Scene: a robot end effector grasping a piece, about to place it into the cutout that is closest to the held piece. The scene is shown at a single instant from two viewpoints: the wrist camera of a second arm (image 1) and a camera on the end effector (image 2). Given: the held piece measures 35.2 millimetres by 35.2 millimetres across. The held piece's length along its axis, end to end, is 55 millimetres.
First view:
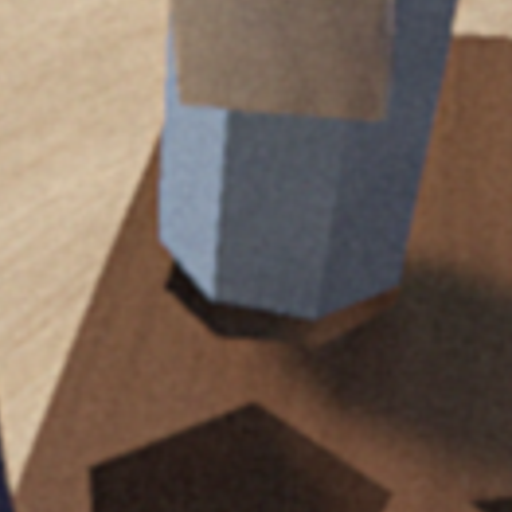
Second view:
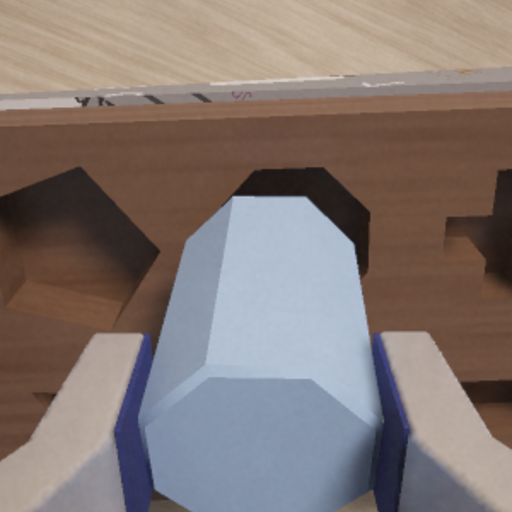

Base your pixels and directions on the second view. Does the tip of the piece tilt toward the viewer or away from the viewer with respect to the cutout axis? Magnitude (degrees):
8° toward
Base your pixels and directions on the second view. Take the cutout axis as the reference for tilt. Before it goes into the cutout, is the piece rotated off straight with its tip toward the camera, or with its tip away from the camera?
It's rotated with its tip toward the camera.
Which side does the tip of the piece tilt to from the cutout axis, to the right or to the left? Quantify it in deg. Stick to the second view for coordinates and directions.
3° right
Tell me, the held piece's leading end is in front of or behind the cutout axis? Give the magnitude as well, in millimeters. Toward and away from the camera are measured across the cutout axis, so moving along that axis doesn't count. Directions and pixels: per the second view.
1.1 mm behind
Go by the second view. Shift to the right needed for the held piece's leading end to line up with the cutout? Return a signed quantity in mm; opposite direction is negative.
5.1
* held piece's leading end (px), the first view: (286, 235)
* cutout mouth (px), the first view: (285, 265)
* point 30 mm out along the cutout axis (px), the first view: (278, 100)
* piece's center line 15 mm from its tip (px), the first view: (296, 154)
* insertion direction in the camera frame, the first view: [0.01, 0.74, 0.68]
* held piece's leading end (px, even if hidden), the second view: (270, 268)
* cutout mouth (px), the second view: (291, 246)
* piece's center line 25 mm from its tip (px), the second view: (266, 338)
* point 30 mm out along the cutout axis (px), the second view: (298, 304)
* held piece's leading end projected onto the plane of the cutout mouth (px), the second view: (269, 251)
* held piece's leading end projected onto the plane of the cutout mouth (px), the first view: (288, 286)
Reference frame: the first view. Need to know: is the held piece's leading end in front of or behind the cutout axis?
in front
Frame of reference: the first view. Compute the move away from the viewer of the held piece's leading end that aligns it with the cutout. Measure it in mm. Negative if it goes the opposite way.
5.2
